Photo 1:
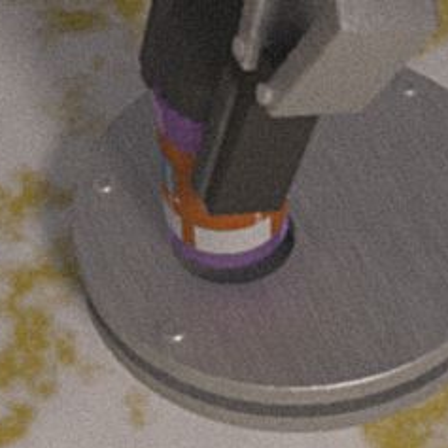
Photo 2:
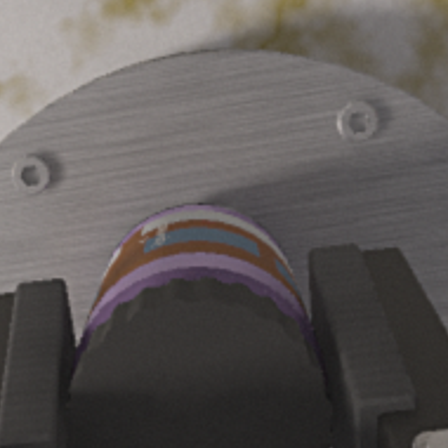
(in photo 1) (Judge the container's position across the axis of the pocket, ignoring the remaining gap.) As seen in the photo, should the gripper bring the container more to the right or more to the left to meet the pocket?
It should bring it more to the right.
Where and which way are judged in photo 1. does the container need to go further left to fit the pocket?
no
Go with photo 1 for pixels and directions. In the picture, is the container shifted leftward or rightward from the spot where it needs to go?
It's shifted leftward.
